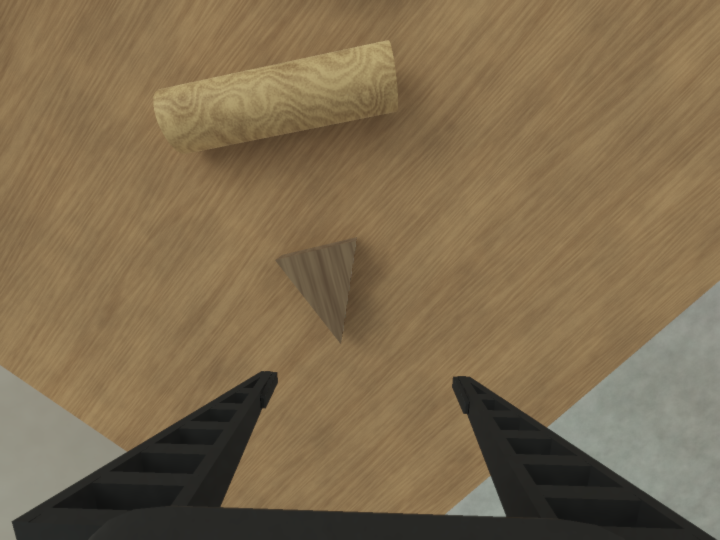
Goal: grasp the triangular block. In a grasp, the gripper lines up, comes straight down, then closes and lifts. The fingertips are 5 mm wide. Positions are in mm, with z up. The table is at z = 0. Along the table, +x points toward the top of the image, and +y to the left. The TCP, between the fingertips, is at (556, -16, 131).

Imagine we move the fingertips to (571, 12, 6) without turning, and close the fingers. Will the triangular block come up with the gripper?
Yes.
